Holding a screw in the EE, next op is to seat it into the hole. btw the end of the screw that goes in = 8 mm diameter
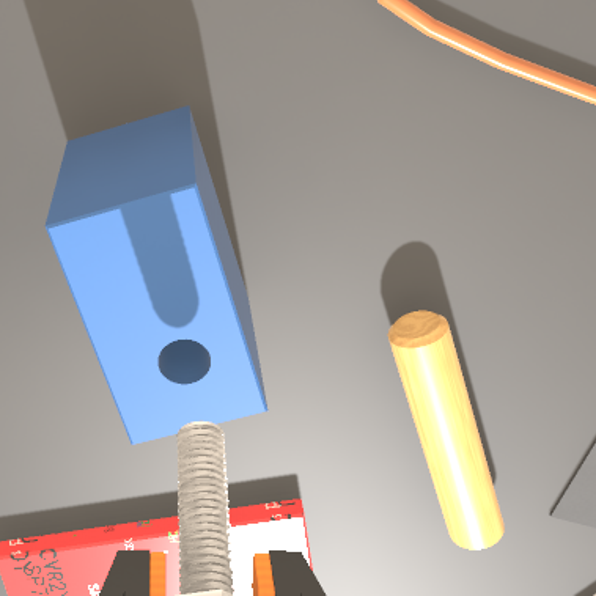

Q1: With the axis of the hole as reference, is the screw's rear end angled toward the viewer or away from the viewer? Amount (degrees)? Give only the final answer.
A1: Away, 18°
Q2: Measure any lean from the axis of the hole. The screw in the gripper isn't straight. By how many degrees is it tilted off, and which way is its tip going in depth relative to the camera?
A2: 18°, tip toward the camera
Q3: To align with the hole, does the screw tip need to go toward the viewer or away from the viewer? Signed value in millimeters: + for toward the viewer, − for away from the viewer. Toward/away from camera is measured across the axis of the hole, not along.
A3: 6.3
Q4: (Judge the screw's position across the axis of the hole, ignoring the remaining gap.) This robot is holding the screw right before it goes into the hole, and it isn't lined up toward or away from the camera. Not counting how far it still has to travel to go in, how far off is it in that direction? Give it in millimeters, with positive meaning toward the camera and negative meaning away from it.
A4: -6.3 mm
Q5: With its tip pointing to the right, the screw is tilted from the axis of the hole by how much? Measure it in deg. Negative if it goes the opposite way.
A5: 1
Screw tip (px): (200, 433)
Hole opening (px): (184, 362)
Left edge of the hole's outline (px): (157, 363)
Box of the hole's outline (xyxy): [158, 339, 210, 384]
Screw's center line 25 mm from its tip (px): (206, 579)
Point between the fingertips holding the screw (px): (208, 568)
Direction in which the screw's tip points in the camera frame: [0.00, -0.68, 0.74]
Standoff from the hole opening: 11.9 mm
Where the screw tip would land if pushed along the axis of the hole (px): (197, 391)
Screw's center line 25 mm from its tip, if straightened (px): (207, 544)
